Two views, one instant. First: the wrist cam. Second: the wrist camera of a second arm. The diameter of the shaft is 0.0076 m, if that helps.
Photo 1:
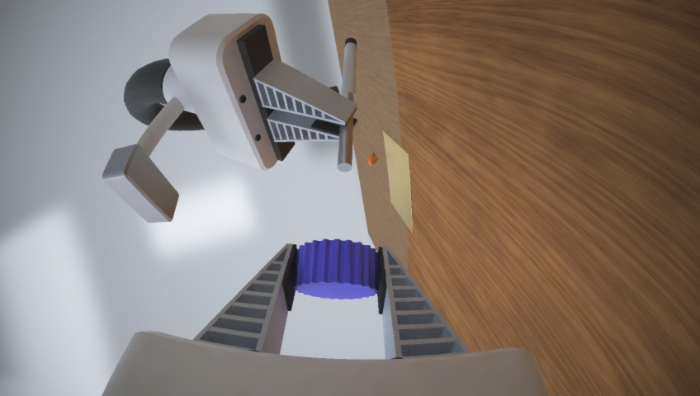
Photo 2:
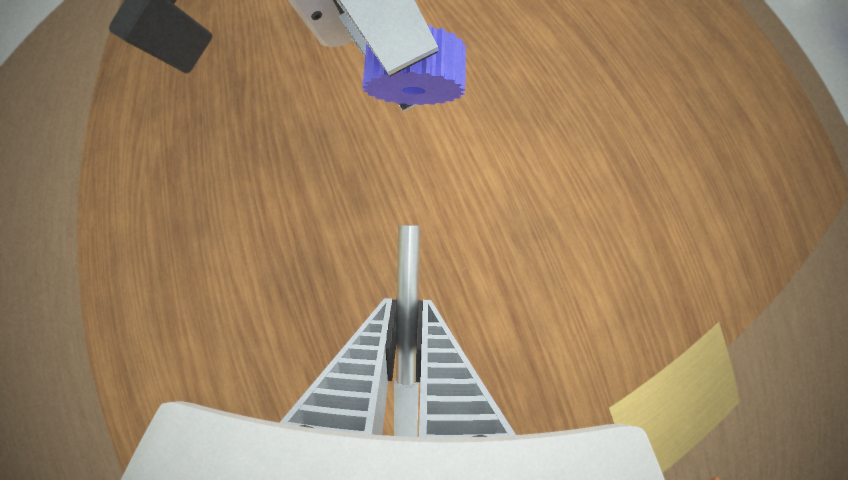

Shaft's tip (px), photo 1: [344, 167]
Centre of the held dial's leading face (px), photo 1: [337, 253]
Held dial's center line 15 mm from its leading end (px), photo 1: [336, 287]
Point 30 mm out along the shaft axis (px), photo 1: [342, 220]
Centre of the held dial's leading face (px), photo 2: [413, 90]
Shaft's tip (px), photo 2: [409, 225]
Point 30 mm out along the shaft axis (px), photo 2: [412, 136]
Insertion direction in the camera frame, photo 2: [-0.03, 1.00, 0.09]
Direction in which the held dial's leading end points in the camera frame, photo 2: [-0.04, 1.00, 0.09]
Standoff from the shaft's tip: 46.0 mm
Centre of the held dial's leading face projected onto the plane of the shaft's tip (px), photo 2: [409, 225]
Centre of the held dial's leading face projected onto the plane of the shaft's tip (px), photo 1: [341, 167]
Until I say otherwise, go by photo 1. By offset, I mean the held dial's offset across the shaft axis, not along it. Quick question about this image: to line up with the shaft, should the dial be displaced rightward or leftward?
It should be displaced rightward.
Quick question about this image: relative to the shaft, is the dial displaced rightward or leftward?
It's displaced leftward.
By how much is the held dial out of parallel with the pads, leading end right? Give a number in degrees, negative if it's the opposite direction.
0.3
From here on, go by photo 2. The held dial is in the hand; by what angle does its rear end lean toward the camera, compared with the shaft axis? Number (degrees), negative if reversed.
0.2
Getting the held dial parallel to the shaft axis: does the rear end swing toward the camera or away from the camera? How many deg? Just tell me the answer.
Away, 0.2°
